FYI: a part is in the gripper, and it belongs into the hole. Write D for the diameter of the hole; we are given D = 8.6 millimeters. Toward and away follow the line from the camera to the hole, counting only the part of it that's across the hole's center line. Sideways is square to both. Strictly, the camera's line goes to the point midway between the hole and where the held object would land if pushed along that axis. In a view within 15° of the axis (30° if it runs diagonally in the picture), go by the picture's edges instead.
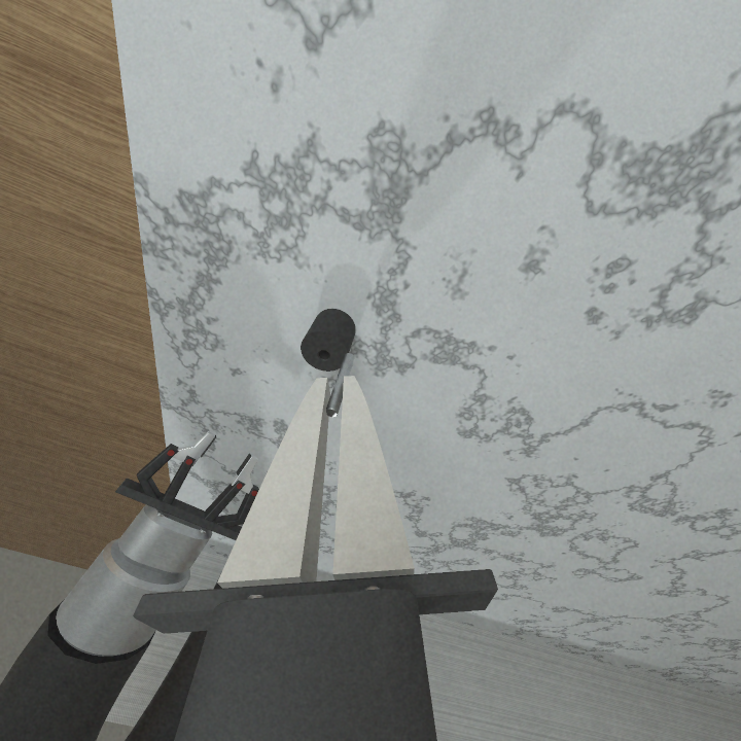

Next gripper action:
Shift the part 17.9 mm left and 14.9 mm to the far side. Then guide it straight in.
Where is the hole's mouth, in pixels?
(324, 355)
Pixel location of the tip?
(349, 356)
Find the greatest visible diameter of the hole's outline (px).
11 px
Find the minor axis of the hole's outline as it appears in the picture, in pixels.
9 px
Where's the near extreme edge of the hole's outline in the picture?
(325, 351)
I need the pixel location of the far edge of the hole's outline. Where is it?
(322, 359)
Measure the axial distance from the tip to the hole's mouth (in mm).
10.0 mm
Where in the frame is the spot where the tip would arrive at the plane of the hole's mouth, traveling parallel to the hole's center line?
(351, 349)
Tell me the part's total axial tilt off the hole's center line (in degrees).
1°
